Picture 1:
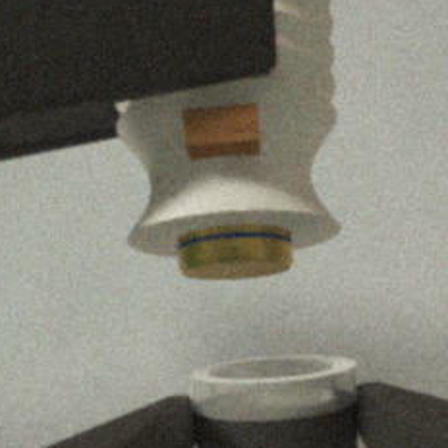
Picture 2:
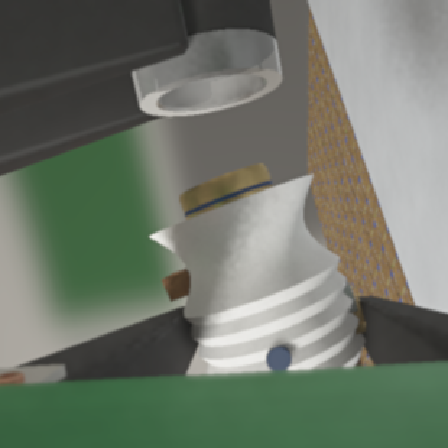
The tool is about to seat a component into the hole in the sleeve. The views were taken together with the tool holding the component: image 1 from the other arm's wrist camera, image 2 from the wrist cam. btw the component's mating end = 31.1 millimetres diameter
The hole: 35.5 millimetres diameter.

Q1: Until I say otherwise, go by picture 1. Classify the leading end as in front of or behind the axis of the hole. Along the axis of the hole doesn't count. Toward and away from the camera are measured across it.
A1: in front

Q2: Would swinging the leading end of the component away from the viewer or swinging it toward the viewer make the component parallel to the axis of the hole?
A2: away

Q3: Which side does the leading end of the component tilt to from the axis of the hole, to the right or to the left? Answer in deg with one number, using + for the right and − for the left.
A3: -1
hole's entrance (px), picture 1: x=272, y=367
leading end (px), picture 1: x=236, y=271
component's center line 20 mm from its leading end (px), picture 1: x=231, y=195
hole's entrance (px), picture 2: x=211, y=94
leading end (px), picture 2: x=221, y=180
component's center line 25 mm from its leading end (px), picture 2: x=247, y=252
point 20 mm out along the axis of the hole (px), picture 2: x=224, y=158
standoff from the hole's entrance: 27 mm
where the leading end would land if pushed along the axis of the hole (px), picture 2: x=202, y=90
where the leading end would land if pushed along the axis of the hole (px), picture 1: x=244, y=370
